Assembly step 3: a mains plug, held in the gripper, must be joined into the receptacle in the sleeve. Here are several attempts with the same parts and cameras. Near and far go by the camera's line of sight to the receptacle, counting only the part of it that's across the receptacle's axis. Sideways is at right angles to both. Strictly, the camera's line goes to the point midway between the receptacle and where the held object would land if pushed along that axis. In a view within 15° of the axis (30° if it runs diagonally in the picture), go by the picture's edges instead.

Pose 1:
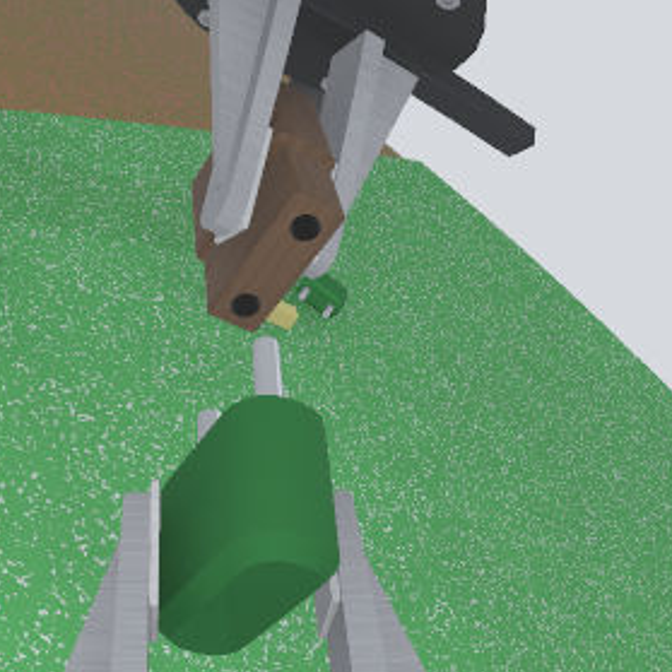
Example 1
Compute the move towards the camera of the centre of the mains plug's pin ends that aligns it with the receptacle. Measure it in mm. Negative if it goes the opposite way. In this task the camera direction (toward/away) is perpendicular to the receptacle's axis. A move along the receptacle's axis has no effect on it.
11.3
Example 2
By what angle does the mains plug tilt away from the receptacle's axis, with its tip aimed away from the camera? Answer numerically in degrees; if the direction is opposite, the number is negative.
0
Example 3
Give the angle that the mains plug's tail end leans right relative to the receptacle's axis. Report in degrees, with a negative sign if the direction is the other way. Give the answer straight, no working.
-2
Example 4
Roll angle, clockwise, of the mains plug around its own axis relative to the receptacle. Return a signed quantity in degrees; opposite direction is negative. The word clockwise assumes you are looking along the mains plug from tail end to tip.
-3
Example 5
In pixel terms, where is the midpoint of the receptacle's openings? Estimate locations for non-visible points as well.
[274, 268]
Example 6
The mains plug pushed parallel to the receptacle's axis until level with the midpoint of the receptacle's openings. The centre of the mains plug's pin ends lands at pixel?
[231, 324]

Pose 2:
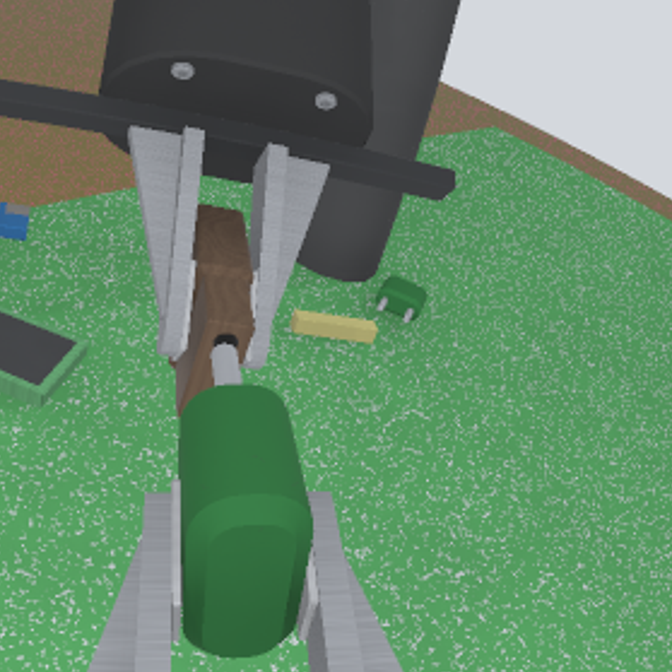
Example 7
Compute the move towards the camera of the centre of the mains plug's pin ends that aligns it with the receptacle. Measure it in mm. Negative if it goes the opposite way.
-22.8
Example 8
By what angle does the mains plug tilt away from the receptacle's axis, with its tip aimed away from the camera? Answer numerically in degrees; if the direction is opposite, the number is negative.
7
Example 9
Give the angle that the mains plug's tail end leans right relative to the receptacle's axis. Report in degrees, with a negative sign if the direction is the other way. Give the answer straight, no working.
2
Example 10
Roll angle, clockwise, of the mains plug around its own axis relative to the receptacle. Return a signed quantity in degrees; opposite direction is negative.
-12
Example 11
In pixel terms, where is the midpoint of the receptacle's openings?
[214, 375]
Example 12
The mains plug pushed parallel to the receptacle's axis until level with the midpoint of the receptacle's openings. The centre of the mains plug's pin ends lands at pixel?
[212, 291]

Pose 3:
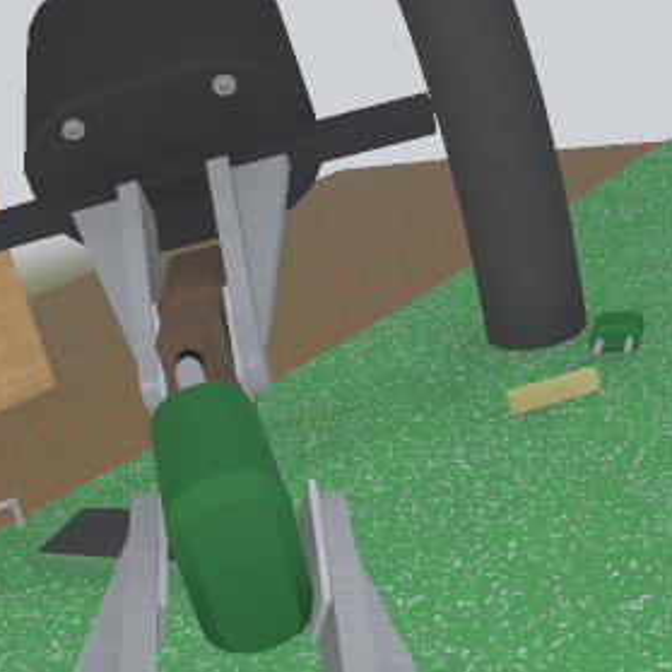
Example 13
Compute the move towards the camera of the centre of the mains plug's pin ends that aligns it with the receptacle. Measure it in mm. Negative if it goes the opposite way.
-2.7
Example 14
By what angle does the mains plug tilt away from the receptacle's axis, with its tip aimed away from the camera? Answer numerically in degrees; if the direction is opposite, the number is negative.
0
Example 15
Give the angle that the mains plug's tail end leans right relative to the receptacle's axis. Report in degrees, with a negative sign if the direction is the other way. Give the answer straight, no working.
11
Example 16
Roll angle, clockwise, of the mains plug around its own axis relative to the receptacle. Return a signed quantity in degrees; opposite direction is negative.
1
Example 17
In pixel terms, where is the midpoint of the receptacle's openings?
[204, 408]
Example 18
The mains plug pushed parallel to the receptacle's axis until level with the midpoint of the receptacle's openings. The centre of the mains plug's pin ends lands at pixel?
[204, 395]

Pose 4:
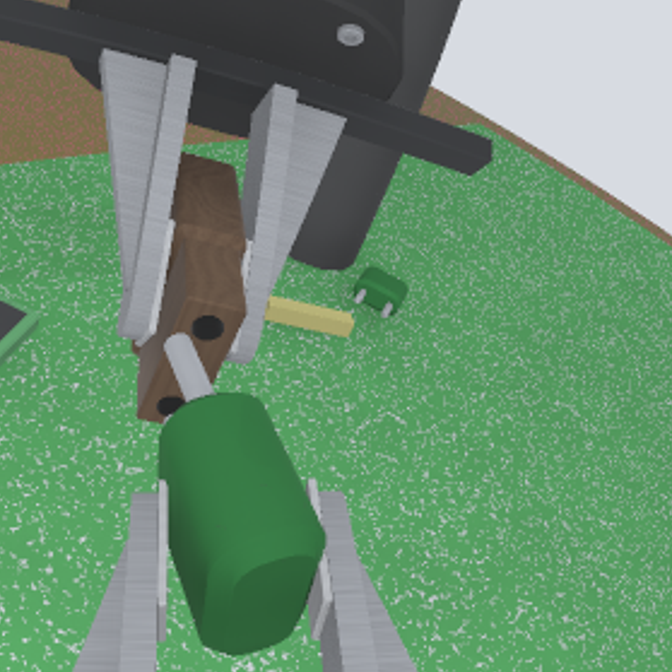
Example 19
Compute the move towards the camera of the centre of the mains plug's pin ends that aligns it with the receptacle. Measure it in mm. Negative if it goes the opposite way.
0.6
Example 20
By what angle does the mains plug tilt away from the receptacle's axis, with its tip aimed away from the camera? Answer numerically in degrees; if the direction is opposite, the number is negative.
-3
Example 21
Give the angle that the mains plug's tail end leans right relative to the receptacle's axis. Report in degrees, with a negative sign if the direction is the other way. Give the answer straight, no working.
16
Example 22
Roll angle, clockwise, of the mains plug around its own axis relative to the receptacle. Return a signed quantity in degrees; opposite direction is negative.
-17
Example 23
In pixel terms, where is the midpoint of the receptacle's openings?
[189, 369]
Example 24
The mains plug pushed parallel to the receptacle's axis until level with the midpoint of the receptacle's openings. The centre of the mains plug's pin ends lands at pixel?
[175, 372]

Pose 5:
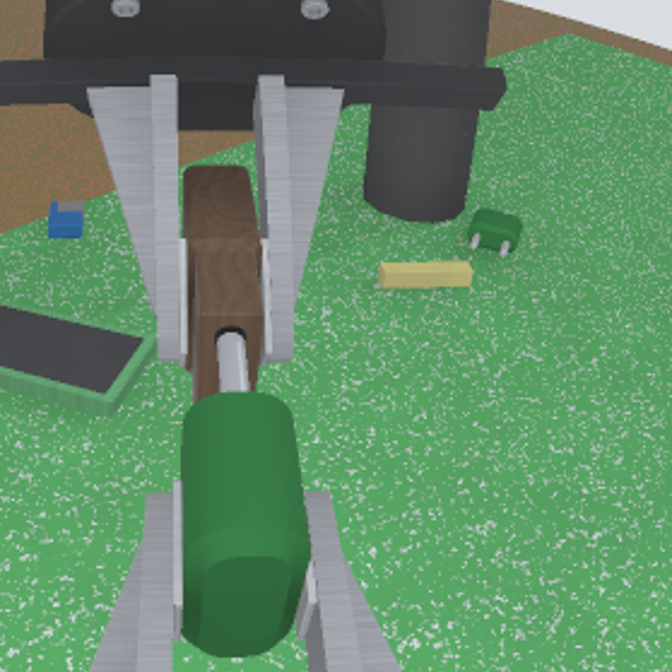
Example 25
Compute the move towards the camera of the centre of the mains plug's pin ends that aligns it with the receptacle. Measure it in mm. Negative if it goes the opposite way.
0.0
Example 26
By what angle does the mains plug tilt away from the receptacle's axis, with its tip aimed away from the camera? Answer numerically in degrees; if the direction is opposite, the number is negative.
0
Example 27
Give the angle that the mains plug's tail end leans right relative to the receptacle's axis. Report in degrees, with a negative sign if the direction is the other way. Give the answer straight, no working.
0
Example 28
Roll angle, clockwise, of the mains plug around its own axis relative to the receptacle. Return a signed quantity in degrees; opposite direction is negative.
0
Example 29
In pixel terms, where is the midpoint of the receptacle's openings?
[227, 380]
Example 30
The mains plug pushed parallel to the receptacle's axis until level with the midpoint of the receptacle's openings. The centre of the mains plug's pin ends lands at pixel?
[227, 380]

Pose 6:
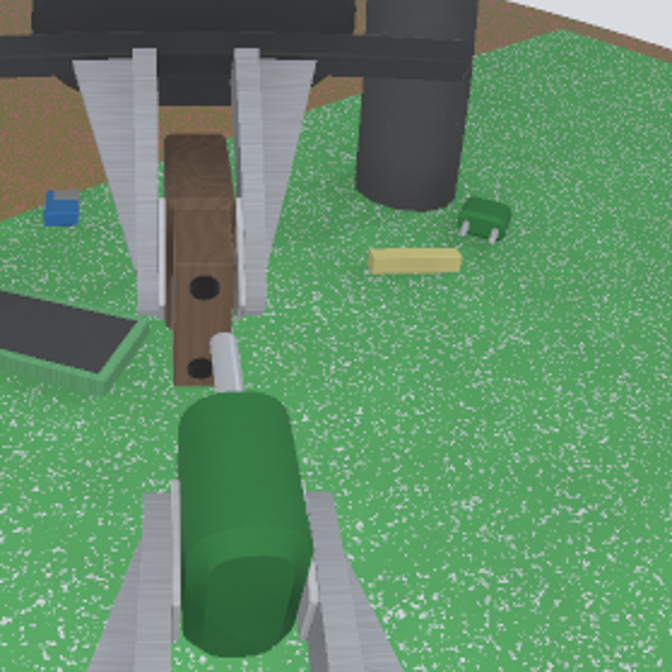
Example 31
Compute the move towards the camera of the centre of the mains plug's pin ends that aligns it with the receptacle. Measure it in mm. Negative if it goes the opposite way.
1.2
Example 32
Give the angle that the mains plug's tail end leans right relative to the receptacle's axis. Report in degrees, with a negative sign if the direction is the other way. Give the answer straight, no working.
2
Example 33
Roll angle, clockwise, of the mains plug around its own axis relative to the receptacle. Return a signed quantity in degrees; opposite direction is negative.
0
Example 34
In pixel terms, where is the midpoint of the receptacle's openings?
[202, 330]
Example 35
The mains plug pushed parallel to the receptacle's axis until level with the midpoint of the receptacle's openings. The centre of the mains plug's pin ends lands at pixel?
[216, 334]

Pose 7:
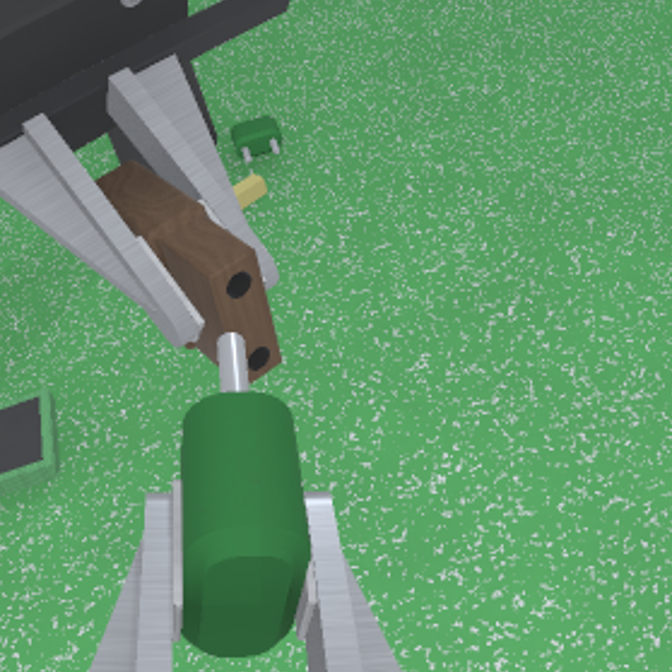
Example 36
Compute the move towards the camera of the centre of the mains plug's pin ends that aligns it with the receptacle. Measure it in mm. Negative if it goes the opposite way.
-7.9
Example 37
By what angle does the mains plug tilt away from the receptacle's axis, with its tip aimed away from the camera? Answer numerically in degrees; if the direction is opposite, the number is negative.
16
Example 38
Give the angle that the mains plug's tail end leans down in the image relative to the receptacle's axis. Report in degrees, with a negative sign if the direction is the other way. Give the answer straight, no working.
28
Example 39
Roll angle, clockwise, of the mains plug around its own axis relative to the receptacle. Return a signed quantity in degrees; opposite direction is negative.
16
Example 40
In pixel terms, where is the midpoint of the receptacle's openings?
[249, 323]
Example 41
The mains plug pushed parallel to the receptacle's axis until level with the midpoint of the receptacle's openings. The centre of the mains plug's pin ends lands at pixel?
[189, 348]

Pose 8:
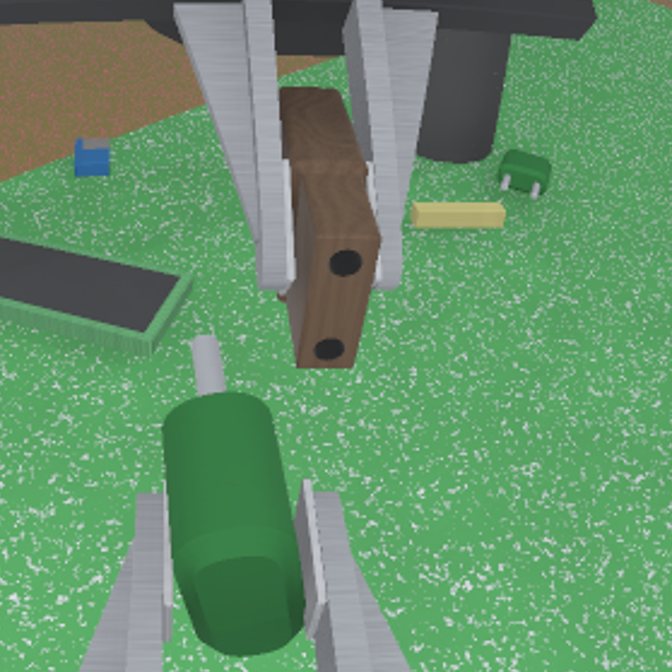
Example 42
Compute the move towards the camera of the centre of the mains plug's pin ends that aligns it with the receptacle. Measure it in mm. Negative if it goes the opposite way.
10.1
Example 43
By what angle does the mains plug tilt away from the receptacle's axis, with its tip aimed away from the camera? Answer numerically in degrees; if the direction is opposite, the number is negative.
3
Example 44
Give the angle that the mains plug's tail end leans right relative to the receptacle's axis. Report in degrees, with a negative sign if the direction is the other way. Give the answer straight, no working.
4
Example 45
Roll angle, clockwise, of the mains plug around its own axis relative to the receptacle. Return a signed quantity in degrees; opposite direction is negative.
-12
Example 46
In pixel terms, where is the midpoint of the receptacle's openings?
[337, 308]
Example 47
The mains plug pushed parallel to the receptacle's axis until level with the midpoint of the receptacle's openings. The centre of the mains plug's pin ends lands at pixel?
[213, 368]
